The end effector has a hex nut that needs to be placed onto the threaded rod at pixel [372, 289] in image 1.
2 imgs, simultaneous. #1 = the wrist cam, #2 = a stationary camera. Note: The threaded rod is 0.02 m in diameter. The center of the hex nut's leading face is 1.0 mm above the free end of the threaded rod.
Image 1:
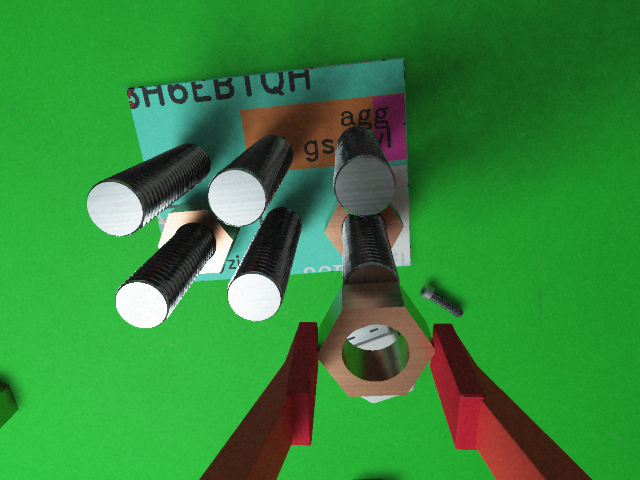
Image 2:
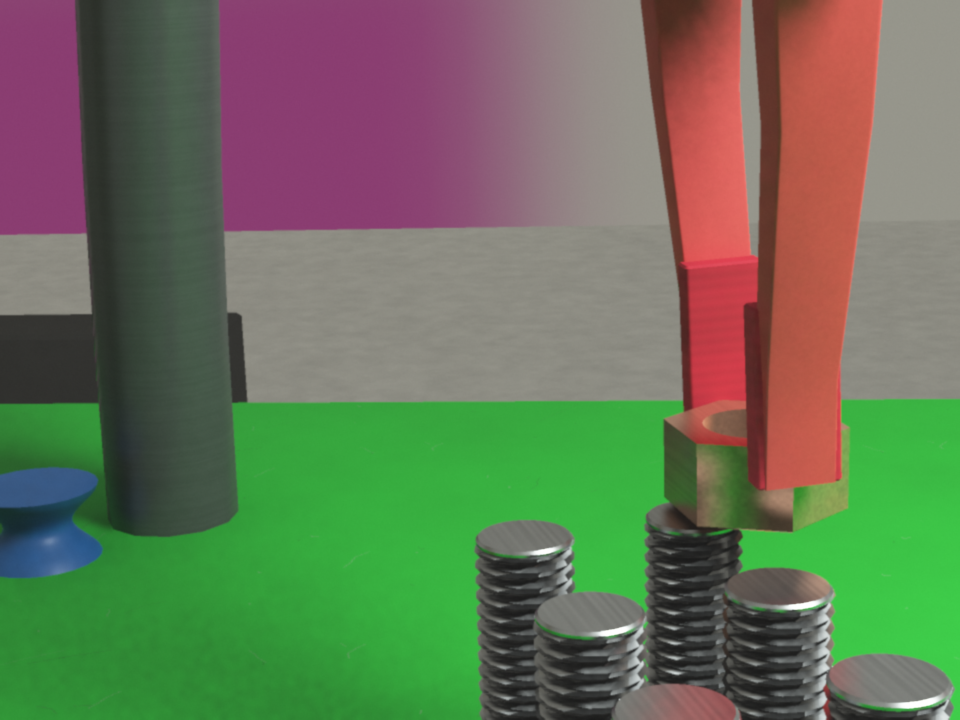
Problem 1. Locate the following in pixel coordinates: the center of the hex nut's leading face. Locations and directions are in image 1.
[372, 324]
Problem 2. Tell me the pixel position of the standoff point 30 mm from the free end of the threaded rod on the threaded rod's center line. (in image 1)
[378, 339]
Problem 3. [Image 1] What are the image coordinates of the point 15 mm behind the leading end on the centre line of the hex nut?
[375, 350]
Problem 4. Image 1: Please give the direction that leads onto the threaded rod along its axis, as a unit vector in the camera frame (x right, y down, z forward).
[0.05, -0.35, 0.93]
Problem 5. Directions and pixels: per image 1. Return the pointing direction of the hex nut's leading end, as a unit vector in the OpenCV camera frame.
[0.05, -0.35, 0.93]
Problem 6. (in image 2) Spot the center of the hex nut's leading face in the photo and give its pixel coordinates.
[754, 503]
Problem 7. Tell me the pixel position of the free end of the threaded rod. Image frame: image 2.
[693, 514]
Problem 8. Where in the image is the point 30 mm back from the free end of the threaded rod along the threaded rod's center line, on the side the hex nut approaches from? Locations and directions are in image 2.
[693, 370]
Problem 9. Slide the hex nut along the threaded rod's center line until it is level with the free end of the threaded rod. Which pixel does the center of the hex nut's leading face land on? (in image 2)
[754, 508]
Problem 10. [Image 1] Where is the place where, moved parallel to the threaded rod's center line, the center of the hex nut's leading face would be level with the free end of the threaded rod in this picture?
[371, 323]
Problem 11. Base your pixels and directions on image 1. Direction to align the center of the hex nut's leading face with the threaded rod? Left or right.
Right
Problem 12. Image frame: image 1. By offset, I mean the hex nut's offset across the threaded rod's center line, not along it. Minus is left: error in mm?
-1 mm
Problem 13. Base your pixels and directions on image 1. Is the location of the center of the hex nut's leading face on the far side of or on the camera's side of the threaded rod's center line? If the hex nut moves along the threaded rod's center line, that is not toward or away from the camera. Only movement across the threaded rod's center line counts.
Far side
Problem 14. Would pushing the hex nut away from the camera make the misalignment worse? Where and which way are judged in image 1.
Yes
